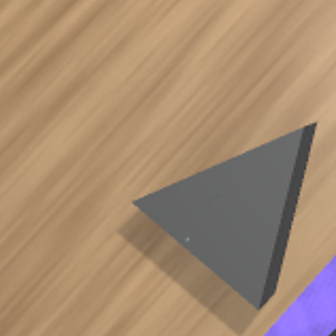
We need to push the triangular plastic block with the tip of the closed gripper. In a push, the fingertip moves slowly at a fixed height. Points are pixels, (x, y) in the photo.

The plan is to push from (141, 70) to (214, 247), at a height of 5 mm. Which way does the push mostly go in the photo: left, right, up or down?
down

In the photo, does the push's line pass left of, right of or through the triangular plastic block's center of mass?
Left of it

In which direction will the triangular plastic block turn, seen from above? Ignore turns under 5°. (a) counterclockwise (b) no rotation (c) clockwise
a
